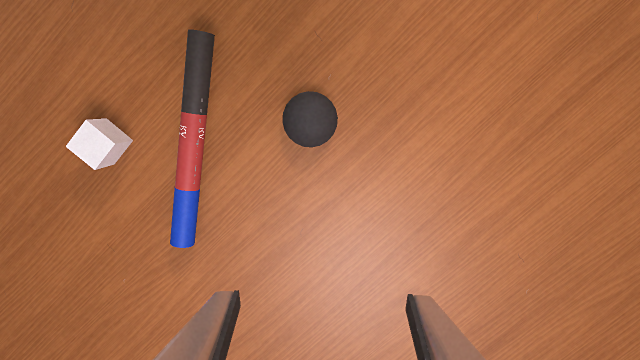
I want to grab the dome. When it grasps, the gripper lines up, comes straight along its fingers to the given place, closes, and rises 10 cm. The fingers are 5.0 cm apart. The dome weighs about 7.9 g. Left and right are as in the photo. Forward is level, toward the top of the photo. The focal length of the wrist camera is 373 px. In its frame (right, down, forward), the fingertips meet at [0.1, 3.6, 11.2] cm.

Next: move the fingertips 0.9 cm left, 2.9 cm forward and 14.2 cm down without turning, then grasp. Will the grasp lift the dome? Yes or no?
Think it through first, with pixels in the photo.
Open fingertips: [273, 147] and [349, 149]
Their height above the table: 0.7 cm
Way in: clear.
The fingers overlap it by 0.2 cm from their tips.
They only catch its edge, so the first finger pushes it aside.
Answer: No

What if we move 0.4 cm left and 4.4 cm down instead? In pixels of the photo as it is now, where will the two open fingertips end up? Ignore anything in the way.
[255, 244] and [375, 246]

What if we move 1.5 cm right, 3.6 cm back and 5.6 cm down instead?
[302, 308] and [409, 310]
